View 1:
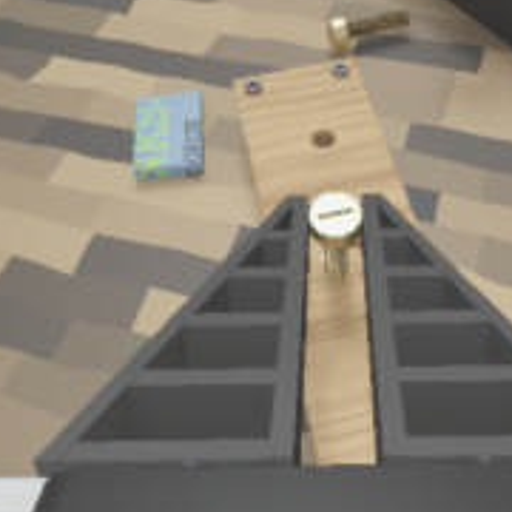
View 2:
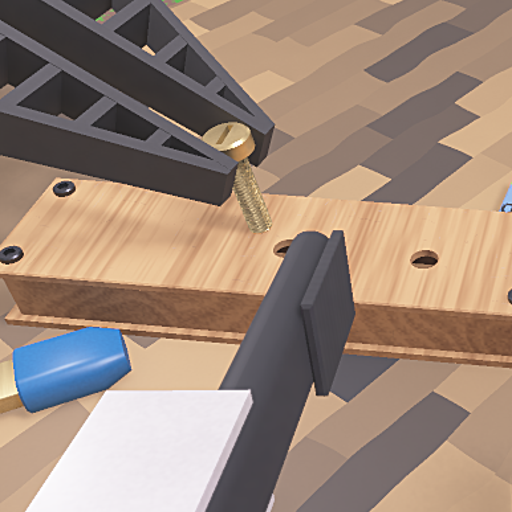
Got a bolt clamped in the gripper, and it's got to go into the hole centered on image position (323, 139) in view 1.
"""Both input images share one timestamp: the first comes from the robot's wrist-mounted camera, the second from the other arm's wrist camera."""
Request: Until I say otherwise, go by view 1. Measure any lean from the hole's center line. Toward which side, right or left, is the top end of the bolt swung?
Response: right
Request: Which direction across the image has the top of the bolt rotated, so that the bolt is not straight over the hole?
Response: Right
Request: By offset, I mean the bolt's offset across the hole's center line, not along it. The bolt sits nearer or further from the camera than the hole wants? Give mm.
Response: Nearer, 43.7 mm.
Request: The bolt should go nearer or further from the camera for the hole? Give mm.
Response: Further, 43.7 mm.
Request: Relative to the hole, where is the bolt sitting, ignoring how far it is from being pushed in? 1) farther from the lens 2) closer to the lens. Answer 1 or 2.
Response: 2
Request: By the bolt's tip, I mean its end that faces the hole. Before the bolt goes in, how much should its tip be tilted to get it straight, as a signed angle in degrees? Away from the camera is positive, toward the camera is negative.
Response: -6°
